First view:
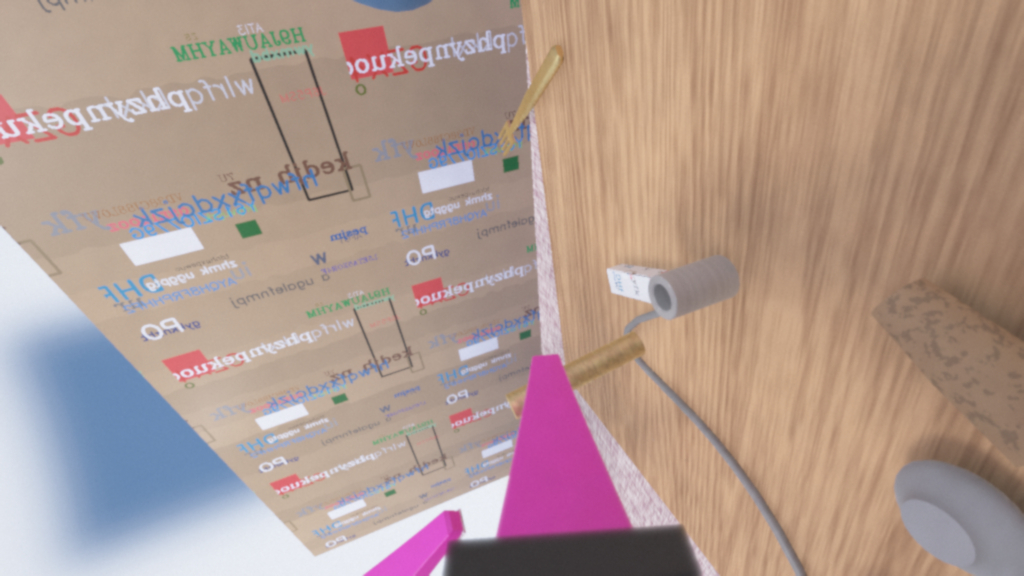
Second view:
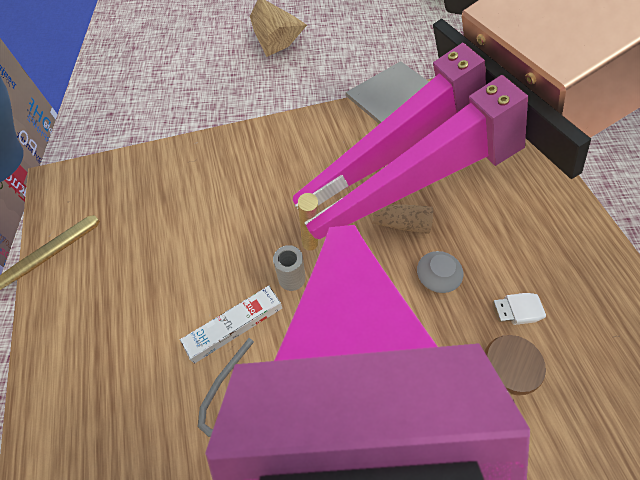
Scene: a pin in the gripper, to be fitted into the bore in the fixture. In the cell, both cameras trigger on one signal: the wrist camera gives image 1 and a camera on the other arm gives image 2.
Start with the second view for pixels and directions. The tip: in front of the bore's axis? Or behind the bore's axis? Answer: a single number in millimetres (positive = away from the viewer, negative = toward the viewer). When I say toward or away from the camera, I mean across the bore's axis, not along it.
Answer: -3.6

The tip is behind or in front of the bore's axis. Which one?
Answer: In front

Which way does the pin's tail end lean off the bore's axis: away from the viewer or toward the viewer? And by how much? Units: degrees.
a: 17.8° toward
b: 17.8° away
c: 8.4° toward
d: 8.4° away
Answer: c

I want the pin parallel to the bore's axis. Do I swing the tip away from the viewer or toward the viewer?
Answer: Toward

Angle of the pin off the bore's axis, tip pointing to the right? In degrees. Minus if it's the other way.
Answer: -0.6
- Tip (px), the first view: (637, 342)
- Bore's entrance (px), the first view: (661, 298)
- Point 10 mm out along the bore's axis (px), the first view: (640, 305)
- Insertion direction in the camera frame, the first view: [0.93, -0.29, 0.23]
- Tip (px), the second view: (310, 243)
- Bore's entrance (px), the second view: (287, 258)
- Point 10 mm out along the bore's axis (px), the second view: (286, 250)
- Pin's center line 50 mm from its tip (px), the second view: (308, 204)
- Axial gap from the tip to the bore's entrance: 20.8 mm
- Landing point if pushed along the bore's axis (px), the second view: (311, 259)
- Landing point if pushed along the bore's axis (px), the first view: (684, 325)
